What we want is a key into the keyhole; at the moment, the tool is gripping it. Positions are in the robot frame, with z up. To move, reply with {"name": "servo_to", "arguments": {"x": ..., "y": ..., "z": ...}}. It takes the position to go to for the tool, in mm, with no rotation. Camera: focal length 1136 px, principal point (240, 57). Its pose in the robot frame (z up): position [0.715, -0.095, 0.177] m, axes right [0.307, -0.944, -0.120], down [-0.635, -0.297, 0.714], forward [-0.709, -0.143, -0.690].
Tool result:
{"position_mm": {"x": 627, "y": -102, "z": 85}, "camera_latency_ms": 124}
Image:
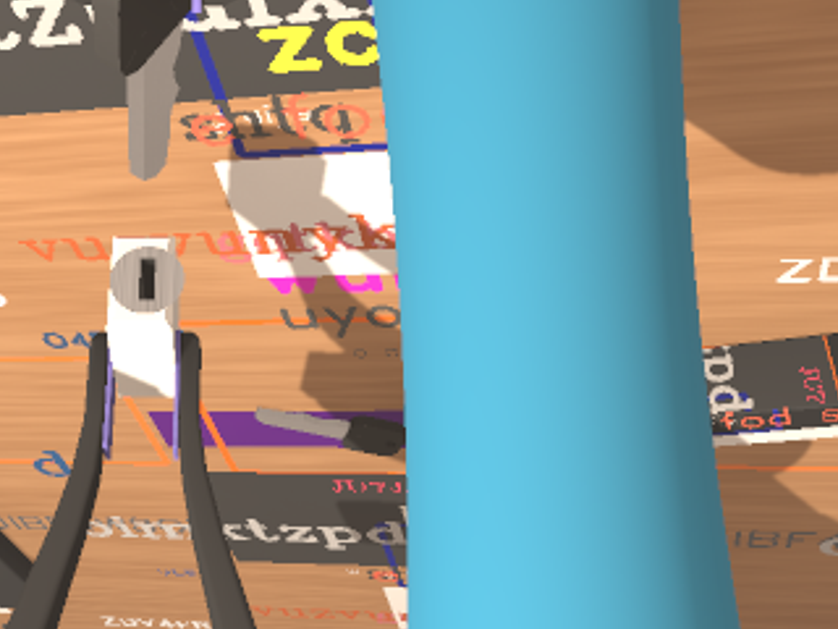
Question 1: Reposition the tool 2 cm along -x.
{"name": "servo_to", "arguments": {"x": 607, "y": -102, "z": 85}}
